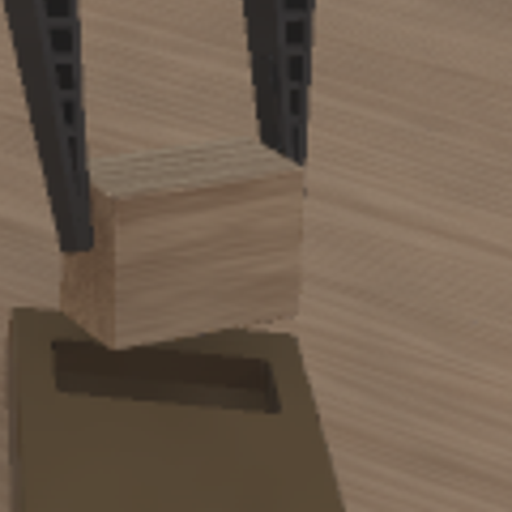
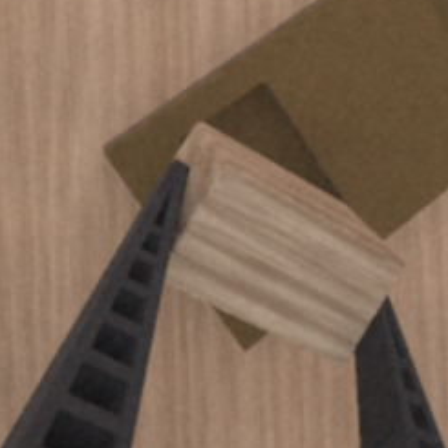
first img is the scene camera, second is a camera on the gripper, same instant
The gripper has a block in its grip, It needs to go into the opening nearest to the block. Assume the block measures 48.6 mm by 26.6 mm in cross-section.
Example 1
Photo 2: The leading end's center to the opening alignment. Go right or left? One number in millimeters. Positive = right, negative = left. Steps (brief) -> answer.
Leading end at [248, 208], opening at [272, 184]
Gap along the axis ≈ 11.0 mm
Pushed straight in, it lands at [240, 197]
Its miss has a component of 31.5 px left
Scale that way ≈ 3.57 px/mm
Offset = 31.5 / 3.57 = 8.8 mm
=> +8.8
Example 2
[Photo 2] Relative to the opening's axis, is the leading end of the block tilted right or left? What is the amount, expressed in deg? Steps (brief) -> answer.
Leading end at [248, 208]
30 mm back along its center line: [282, 260]
If it were straight, that would be at [276, 246]
The difference has a component of 5.4 px right
At about 4.53 px/mm, that's 5.4 / 4.53 = 1.2 mm
Its tail end leans asin(1.2 / 30) = 2° that way, so its leading end points left
=> Left, 2°
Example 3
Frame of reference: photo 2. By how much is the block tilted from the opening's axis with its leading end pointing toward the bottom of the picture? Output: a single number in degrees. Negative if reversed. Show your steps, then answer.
Leading end at [248, 208]
30 mm back along its center line: [282, 260]
If it were straight, that would be at [276, 246]
The difference has a component of 14.3 px toward the bottom of the picture
At about 4.66 px/mm, that's 14.3 / 4.66 = 3.1 mm
Its tail end leans asin(3.1 / 30) = 6° that way, so its leading end points toward the top of the picture
=> -6
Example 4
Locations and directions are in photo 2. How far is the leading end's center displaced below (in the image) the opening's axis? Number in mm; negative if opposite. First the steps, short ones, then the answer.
Leading end at [248, 208], opening at [272, 184]
Gap along the axis ≈ 11.0 mm
Pushed straight in, it lands at [240, 197]
Its miss has a component of 11.1 px toward the bottom of the picture
Scale that way ≈ 3.64 px/mm
Offset = 11.1 / 3.64 = 3.0 mm
=> +3.0
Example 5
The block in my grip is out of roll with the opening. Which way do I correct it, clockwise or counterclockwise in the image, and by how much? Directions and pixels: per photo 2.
Clockwise, by 24°.
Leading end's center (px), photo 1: [179, 313]
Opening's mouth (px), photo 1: [165, 375]
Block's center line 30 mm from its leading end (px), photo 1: [184, 185]
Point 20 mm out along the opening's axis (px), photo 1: [178, 290]
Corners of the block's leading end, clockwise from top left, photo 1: [61, 311], [241, 278], [297, 316], [113, 351]
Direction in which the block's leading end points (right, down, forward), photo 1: [-0.04, 0.99, 0.09]
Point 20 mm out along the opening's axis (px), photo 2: [290, 203]
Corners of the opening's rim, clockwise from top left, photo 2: [177, 141], [265, 79], [360, 225], [278, 289]
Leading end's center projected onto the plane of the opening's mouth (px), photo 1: [172, 359]
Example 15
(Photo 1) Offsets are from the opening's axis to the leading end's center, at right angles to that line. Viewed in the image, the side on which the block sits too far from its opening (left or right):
Right
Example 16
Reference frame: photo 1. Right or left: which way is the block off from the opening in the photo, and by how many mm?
Right, 1.1 mm
